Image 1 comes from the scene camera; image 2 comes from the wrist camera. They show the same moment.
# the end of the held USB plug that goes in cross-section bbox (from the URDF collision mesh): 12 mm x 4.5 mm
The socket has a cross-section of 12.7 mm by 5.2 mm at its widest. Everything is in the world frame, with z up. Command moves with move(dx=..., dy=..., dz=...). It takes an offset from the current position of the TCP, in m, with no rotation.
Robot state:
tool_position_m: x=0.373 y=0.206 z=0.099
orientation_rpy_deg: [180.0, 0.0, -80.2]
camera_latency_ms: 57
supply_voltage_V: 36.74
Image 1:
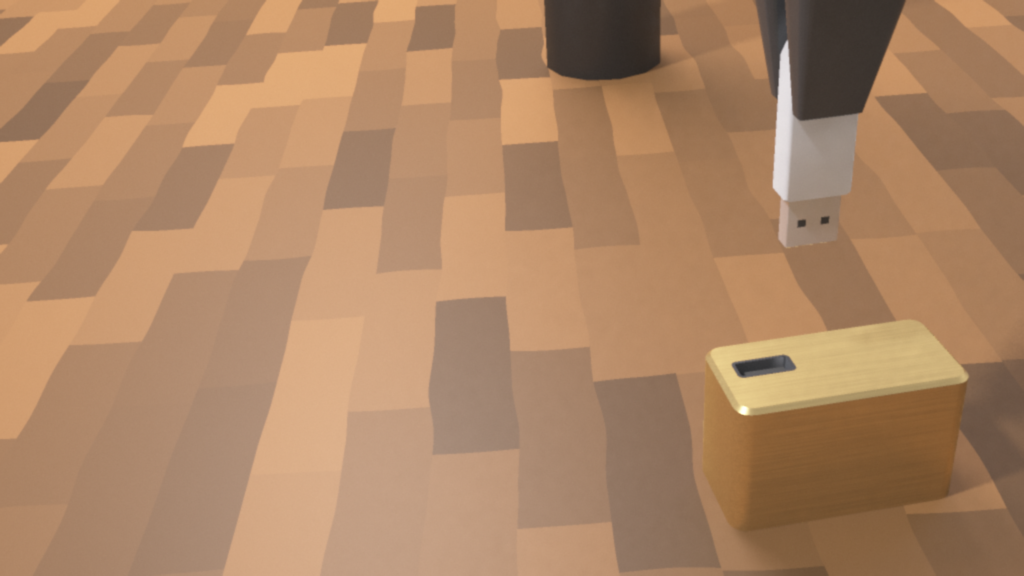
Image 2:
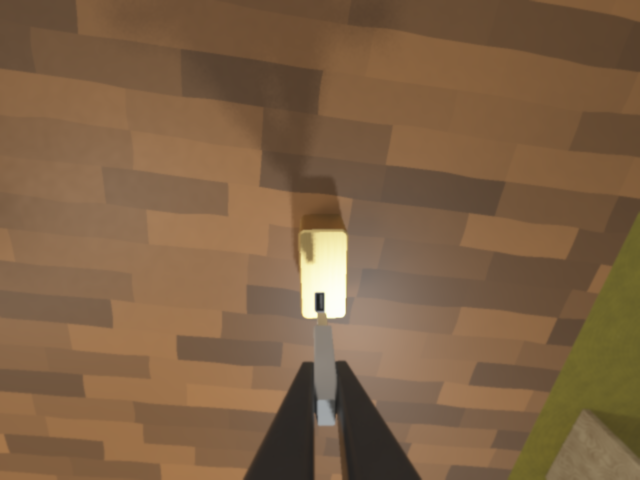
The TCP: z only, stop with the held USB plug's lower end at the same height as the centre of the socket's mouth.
move(dx=0.000, dy=0.000, dz=-0.033)
